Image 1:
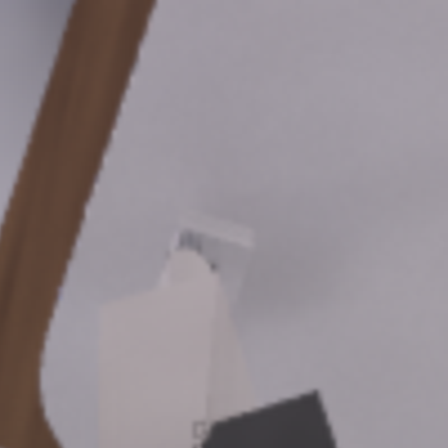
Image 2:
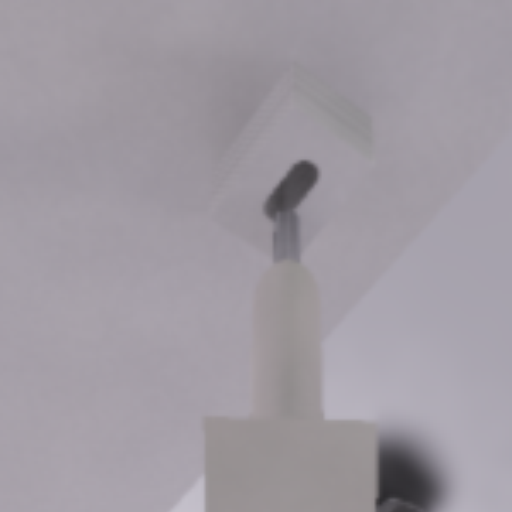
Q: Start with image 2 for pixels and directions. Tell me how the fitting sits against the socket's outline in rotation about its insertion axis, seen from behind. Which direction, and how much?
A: Counterclockwise, 34 degrees

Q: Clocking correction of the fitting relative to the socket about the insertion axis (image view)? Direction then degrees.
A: CW 34 deg

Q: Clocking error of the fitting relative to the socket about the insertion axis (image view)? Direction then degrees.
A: CCW 34 deg

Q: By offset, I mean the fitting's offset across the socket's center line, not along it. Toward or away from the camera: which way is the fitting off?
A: Away from the camera

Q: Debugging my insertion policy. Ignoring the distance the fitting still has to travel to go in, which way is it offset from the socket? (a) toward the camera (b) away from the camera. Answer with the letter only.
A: b

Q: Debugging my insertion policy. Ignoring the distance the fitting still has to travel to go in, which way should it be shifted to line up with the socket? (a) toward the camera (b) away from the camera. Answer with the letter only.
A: a
